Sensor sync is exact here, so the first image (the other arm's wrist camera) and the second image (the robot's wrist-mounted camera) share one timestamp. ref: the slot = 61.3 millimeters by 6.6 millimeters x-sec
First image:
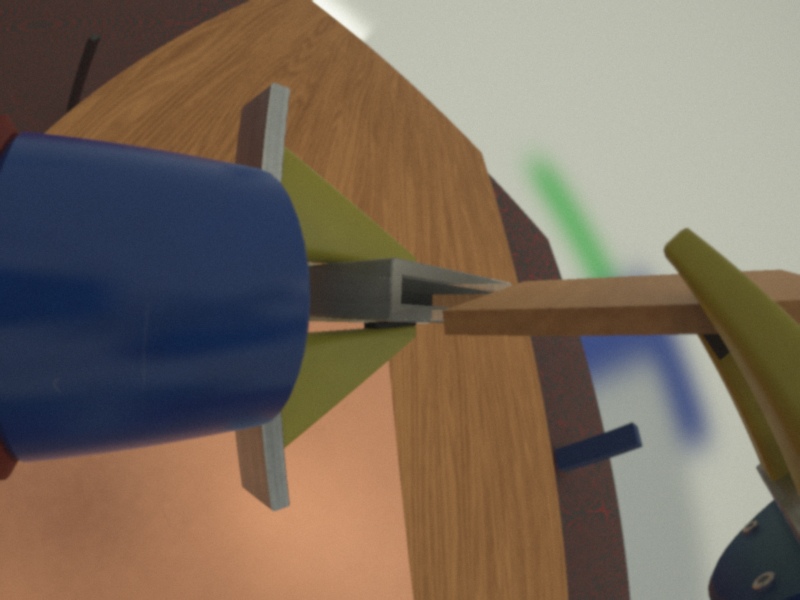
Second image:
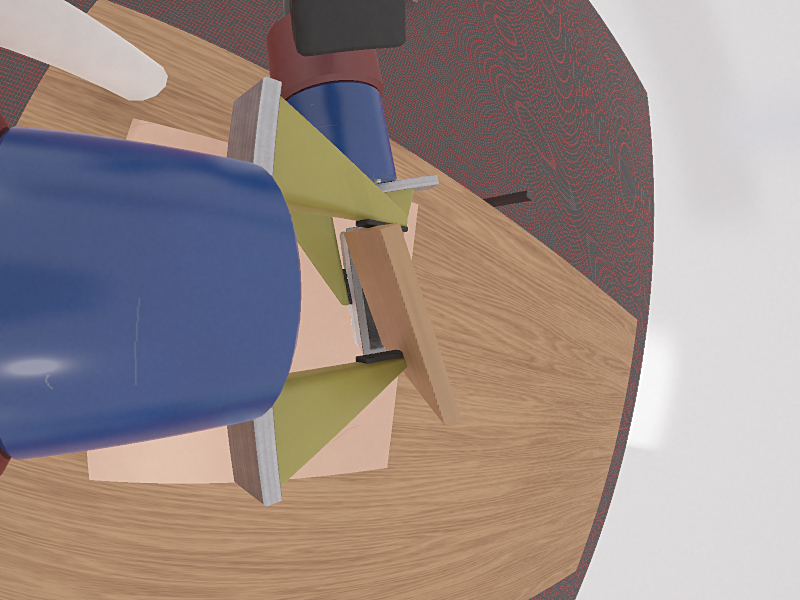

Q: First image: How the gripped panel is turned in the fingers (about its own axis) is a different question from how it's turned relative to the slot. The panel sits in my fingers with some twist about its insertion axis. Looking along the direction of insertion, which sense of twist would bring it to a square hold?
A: Clockwise

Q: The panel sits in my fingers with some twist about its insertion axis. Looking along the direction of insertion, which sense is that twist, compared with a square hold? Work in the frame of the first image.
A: Counterclockwise

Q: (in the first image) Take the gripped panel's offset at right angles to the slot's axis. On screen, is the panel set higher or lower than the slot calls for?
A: lower

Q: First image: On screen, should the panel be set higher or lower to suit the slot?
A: higher

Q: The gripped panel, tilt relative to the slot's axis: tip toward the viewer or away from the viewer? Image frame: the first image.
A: Toward

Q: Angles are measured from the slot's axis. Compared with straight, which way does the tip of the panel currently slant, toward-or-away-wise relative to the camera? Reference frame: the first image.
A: Toward the camera

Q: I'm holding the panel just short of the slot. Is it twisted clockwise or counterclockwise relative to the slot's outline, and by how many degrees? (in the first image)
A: Counterclockwise, 12 degrees.

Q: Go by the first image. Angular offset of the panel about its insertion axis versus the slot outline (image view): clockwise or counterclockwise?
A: counterclockwise

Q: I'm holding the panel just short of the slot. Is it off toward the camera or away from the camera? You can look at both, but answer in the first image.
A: It's off toward the camera.

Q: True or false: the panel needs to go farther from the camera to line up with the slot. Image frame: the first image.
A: True

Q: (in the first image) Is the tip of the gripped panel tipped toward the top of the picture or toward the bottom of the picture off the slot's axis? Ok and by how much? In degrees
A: 2 deg down

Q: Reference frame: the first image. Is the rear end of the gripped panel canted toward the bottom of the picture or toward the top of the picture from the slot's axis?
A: Up
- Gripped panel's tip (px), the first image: (493, 302)
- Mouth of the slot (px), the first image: (466, 298)
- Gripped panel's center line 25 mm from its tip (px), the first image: (578, 299)
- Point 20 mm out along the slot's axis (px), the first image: (525, 298)
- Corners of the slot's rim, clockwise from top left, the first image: (403, 277), (507, 294), (506, 311), (402, 303)
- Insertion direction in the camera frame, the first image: [-0.77, 0.00, 0.63]
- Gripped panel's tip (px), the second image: (368, 288)
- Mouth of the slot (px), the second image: (369, 292)
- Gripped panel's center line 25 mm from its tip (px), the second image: (377, 295)
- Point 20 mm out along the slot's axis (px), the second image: (373, 295)
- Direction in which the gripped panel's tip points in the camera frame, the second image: [-0.26, -0.15, 0.95]
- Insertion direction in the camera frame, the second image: [-0.21, -0.09, 0.97]
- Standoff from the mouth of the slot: 11.1 mm
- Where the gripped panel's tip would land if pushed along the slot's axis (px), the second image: (365, 286)
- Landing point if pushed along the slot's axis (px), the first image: (460, 301)

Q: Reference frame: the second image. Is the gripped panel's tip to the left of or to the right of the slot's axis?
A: Left

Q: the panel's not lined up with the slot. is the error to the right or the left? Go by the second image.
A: to the left
